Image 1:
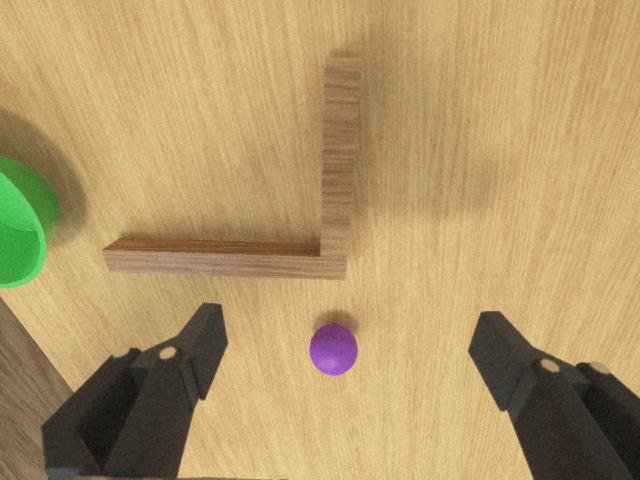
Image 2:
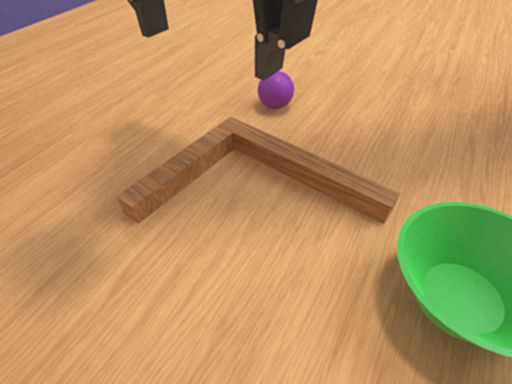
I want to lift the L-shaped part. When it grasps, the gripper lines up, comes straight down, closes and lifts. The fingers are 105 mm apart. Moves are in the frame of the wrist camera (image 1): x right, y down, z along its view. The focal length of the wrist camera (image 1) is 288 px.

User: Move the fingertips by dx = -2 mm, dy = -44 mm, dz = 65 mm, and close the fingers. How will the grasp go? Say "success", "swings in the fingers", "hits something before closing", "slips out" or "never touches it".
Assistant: success
